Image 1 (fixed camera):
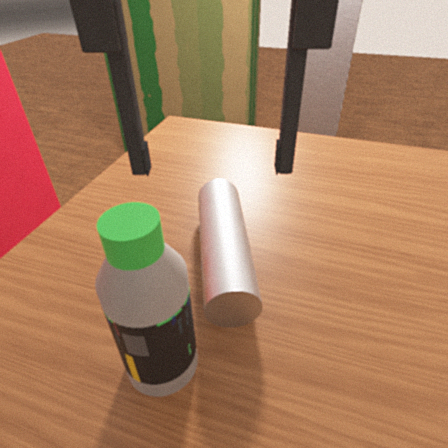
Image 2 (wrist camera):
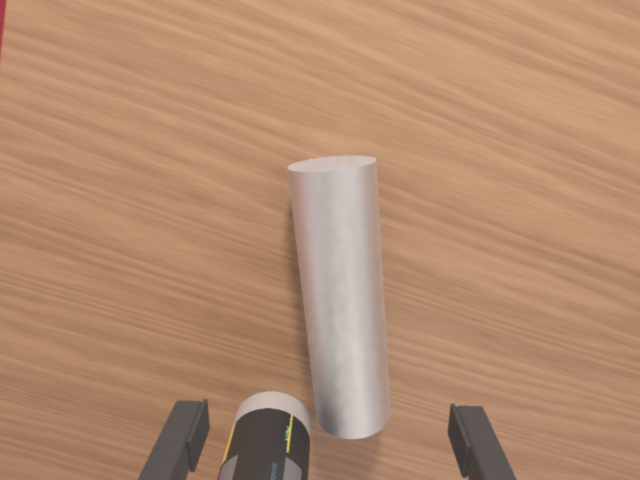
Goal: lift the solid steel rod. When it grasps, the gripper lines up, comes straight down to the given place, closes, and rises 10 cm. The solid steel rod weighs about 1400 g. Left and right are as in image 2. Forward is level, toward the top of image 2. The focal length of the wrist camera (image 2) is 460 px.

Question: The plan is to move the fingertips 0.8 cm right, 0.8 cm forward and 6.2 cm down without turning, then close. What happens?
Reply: It slips out of the fingers as they lift.

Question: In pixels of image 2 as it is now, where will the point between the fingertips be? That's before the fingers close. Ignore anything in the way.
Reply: (345, 313)

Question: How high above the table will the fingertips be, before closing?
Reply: 3.3 cm
